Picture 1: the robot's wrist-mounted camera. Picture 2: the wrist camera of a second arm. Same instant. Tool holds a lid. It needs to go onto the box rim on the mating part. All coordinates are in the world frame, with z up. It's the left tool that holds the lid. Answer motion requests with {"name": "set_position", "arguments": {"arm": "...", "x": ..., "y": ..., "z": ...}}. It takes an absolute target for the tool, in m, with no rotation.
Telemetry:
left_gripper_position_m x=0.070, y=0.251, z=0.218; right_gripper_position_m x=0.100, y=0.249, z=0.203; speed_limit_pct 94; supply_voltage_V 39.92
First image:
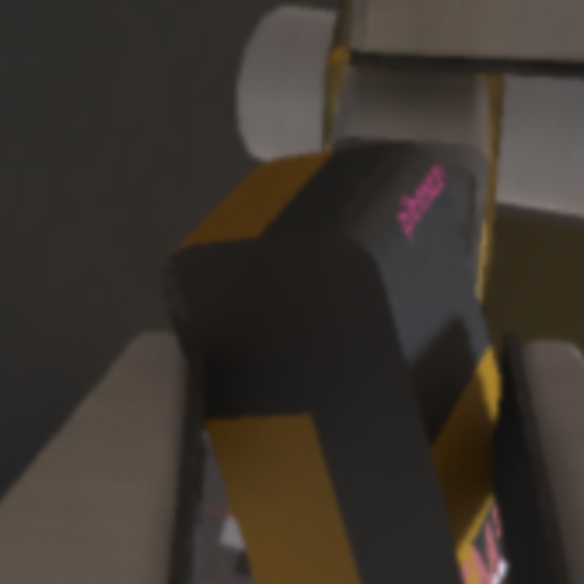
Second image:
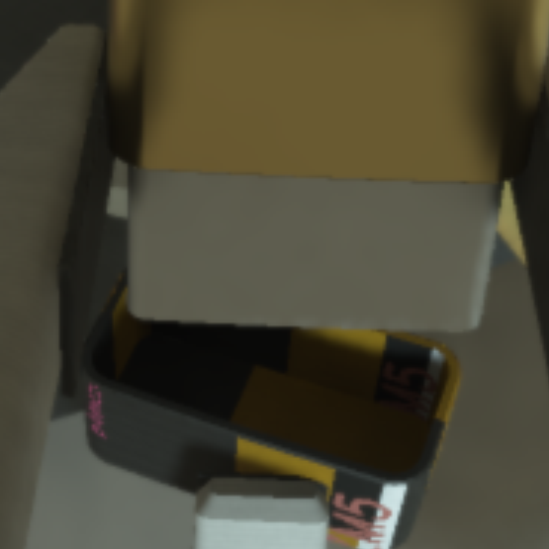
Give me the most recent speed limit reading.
94%
